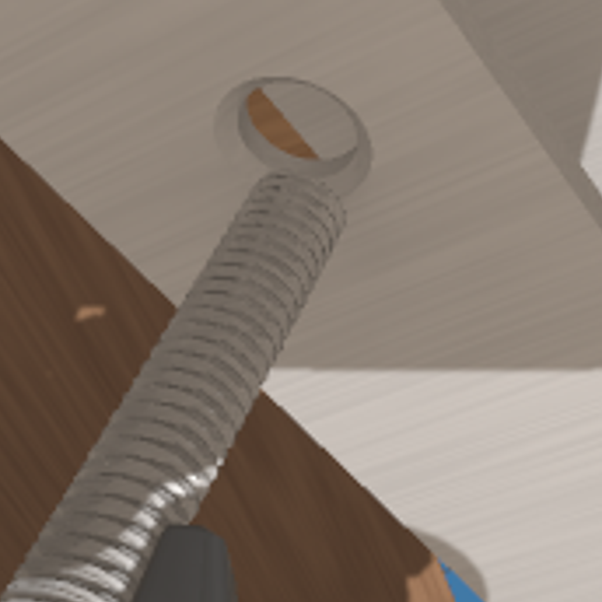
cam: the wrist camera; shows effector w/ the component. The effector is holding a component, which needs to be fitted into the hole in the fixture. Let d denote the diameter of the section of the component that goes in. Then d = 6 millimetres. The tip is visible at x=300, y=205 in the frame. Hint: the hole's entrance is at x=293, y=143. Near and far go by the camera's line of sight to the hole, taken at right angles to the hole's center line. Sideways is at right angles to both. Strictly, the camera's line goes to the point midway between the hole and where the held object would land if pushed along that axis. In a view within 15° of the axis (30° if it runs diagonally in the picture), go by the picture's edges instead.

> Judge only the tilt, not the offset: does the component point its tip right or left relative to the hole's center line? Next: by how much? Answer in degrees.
5° right
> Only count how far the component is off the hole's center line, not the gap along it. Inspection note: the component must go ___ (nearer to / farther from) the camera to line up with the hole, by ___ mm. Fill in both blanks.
Nearer to, 4 mm
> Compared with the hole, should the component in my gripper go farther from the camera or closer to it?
It should go closer to the camera.
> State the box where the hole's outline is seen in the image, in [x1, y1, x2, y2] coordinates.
[232, 92, 353, 190]
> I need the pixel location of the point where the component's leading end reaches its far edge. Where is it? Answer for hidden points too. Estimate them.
x=287, y=235
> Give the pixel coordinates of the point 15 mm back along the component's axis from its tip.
x=201, y=380
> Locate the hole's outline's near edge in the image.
x=310, y=99
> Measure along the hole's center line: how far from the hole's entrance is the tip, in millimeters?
0 mm
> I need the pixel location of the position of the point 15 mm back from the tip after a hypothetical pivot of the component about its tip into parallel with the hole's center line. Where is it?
x=230, y=382
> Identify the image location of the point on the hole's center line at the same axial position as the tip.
x=291, y=147
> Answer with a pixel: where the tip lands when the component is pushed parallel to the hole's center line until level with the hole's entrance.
x=302, y=201
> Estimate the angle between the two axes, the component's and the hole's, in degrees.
6
